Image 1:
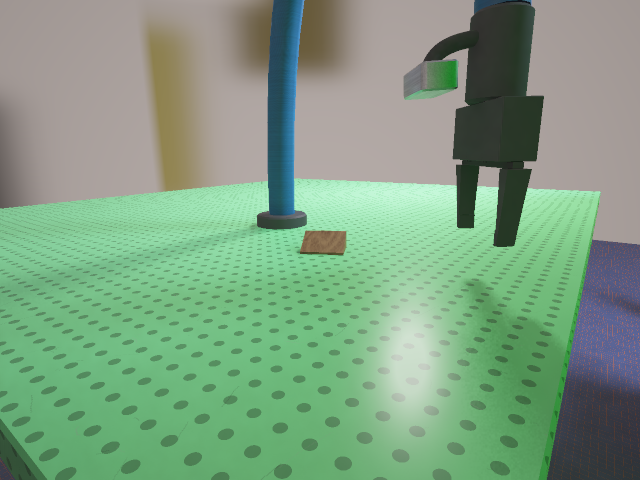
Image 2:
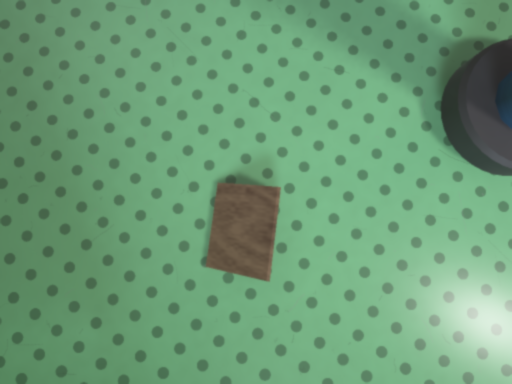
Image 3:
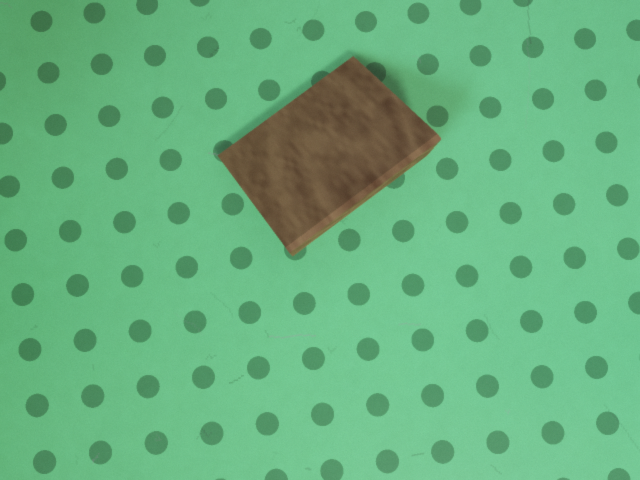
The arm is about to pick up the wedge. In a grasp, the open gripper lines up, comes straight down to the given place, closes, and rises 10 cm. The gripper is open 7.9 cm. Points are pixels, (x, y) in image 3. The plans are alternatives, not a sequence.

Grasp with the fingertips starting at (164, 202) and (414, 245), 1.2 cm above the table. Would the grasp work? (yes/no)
no

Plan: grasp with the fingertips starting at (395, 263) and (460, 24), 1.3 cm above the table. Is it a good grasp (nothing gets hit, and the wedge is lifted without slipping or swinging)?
No
